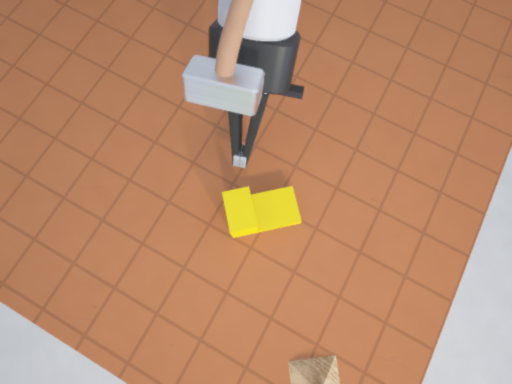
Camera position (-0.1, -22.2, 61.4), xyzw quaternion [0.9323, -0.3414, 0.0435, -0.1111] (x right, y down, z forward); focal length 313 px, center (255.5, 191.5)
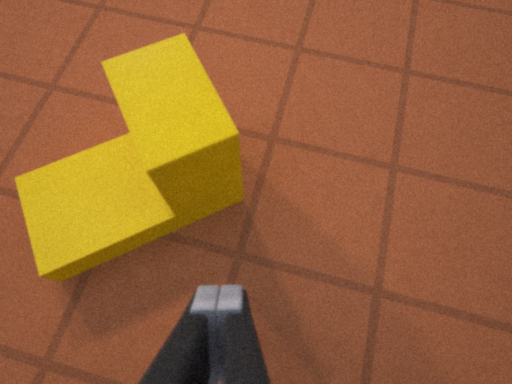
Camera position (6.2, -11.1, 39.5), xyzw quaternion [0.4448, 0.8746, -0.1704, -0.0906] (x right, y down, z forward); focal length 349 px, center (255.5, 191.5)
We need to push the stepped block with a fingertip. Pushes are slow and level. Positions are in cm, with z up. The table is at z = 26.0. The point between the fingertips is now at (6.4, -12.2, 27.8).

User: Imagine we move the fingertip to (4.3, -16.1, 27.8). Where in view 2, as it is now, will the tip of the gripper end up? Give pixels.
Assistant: (172, 201)

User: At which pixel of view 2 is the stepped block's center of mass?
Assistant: (154, 162)

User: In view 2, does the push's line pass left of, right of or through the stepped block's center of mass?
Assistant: Through it

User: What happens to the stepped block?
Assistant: It slides along with almost no turn.

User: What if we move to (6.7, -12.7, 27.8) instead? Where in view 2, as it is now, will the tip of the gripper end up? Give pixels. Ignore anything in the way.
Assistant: (201, 317)

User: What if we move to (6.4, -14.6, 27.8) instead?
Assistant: (164, 274)
